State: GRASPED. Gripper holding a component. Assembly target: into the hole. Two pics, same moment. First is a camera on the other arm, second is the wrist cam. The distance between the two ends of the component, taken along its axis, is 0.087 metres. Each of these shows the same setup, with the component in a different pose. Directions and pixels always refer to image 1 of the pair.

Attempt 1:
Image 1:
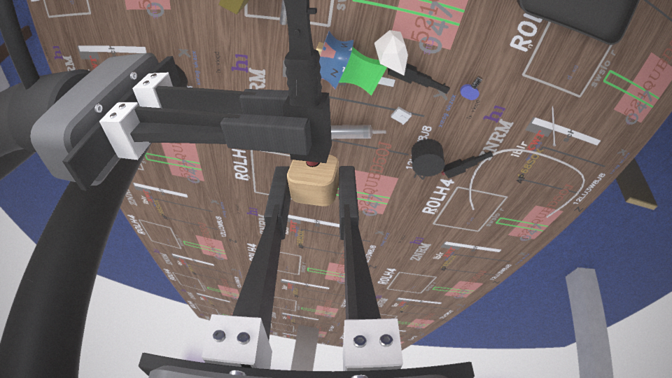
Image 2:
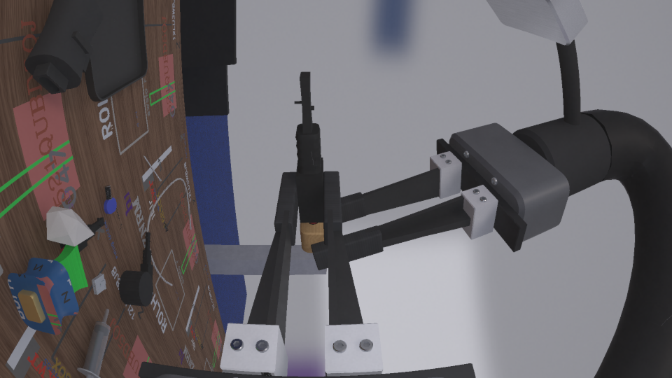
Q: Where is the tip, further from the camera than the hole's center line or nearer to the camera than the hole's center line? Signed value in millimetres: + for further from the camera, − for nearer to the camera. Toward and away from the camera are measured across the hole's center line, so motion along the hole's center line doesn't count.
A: 0.1
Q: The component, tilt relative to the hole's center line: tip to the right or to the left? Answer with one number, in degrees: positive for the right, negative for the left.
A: 0
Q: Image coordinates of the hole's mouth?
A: (313, 162)
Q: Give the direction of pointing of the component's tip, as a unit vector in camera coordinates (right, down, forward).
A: [0.04, 0.69, 0.72]
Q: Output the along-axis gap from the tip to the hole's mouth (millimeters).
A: 0.2 mm

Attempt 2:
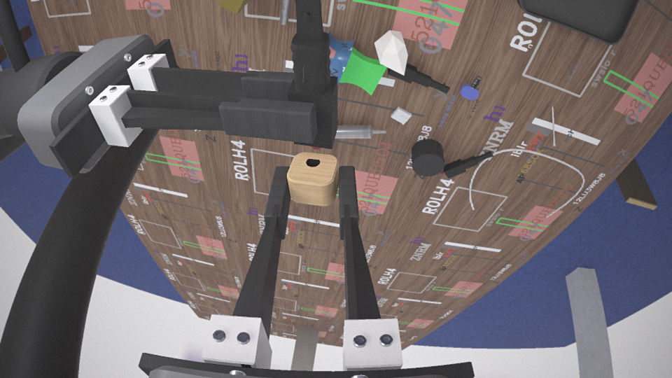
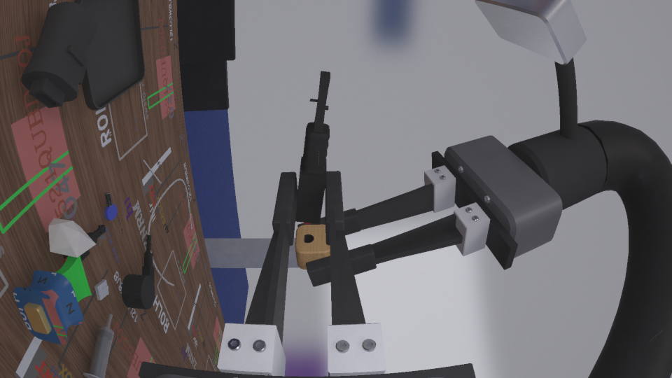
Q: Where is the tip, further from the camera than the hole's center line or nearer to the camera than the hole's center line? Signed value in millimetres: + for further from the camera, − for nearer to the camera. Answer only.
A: -0.8
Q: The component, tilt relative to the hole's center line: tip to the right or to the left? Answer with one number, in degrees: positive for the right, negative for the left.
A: -1
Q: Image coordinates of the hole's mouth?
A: (313, 162)
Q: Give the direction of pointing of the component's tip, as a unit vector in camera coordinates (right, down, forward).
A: [0.01, 0.56, 0.83]
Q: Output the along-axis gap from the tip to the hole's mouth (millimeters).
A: 11.9 mm

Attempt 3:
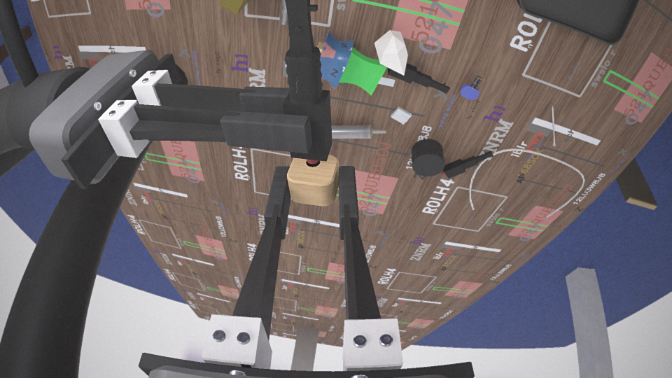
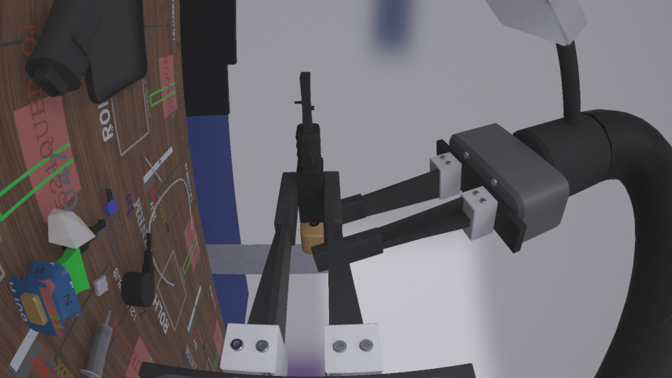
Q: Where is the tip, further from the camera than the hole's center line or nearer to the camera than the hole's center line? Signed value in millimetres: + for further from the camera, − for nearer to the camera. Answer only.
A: 0.0
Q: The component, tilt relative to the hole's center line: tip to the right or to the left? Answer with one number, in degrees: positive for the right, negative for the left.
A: 0
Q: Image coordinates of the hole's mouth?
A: (313, 162)
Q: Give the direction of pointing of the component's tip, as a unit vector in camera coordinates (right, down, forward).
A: [0.03, 0.68, 0.73]
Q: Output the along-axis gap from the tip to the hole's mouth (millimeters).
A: 1.6 mm

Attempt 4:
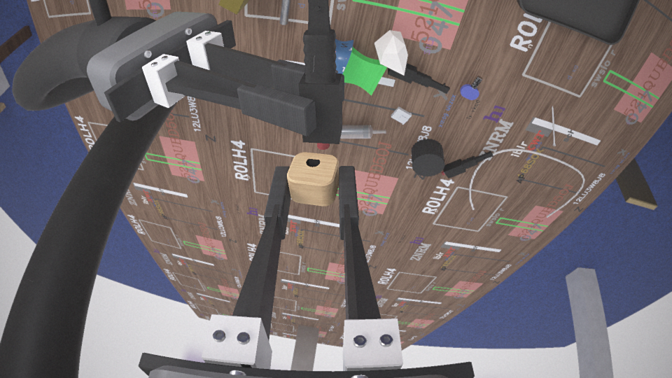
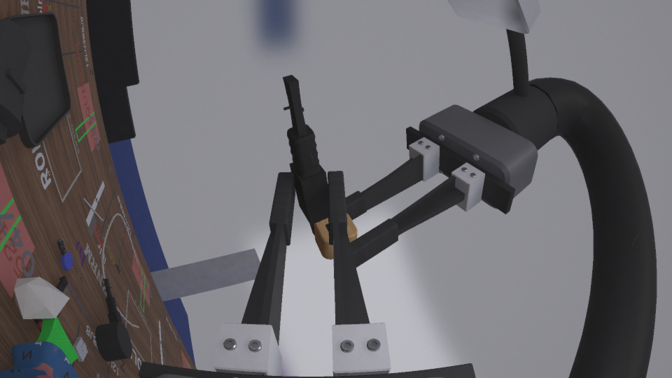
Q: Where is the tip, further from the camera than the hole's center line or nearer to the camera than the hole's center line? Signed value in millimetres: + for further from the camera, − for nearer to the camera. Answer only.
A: 5.2
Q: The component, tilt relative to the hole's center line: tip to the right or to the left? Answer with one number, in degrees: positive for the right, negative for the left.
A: -2
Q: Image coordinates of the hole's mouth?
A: (313, 162)
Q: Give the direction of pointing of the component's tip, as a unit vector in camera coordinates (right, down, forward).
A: [0.01, 0.76, 0.65]
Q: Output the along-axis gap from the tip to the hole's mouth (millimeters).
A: 5.5 mm

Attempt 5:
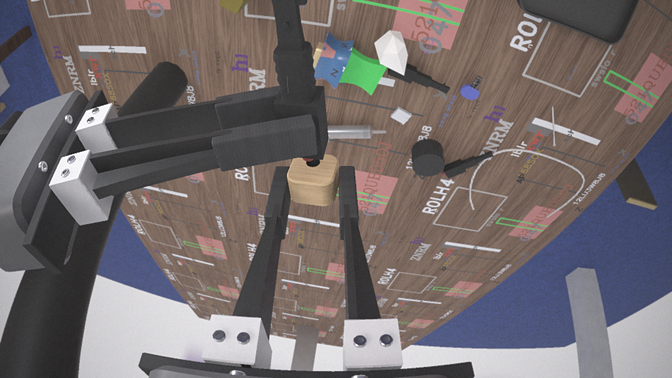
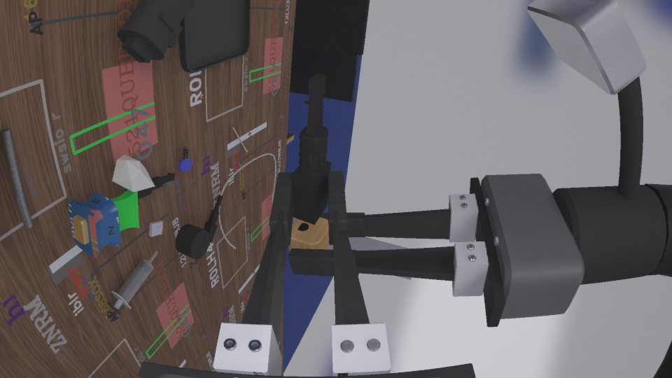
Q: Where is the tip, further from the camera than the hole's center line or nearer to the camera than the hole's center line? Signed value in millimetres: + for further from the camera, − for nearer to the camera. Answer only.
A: -5.1
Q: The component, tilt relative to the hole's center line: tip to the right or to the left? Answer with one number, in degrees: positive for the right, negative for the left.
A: 2
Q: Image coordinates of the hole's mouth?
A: (313, 162)
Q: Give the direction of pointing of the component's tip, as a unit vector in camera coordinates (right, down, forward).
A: [0.05, 0.61, 0.79]
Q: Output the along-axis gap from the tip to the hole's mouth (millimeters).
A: 8.6 mm

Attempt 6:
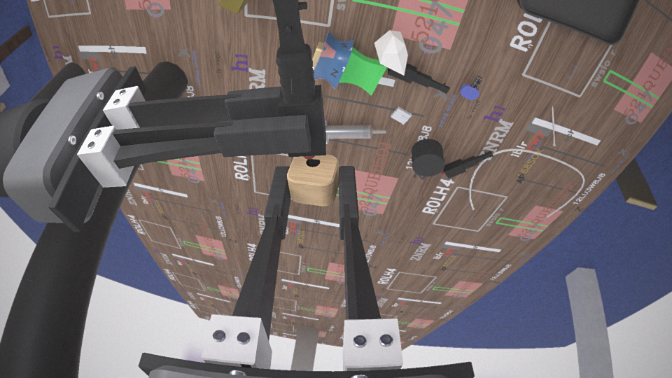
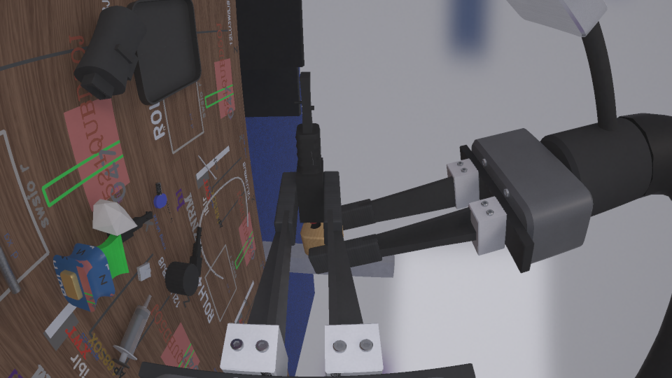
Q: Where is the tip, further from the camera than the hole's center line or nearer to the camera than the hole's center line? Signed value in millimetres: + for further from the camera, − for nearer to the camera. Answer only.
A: 0.5
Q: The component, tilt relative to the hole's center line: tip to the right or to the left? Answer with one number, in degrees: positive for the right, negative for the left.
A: 2
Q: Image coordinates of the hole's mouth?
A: (313, 162)
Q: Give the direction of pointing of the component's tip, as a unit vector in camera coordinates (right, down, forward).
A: [0.06, 0.61, 0.79]
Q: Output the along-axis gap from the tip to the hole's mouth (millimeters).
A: 4.8 mm
